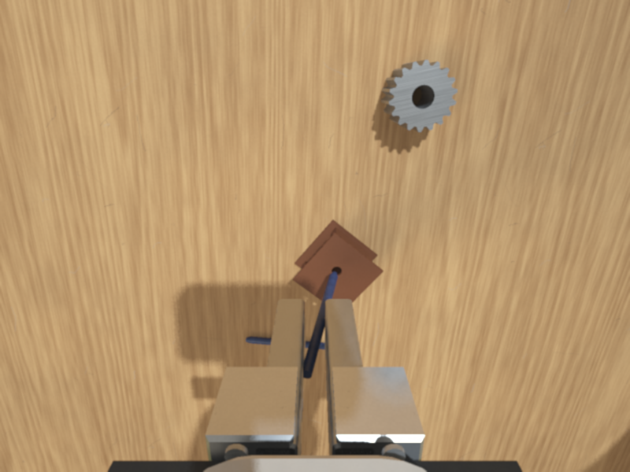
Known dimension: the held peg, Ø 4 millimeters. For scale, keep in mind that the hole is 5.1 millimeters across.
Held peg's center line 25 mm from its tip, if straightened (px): x=337, y=301

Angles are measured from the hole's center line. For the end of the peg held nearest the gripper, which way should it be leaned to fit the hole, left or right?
right

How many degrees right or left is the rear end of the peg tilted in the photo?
12° left.
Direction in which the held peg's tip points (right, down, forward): [0.20, -0.48, 0.85]
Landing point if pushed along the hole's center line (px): x=333, y=267
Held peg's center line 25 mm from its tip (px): x=324, y=307
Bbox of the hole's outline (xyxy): [331, 266, 341, 275]
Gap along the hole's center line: 6.7 mm

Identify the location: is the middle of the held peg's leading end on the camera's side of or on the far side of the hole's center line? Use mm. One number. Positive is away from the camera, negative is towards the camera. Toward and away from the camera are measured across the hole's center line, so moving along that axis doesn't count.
-2.1

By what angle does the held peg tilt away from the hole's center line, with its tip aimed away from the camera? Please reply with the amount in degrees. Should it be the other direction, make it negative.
-7

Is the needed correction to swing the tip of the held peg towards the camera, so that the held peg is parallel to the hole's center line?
No
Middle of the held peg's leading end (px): x=334, y=273
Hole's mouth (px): x=336, y=271

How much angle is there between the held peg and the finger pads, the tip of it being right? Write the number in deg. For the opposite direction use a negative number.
12
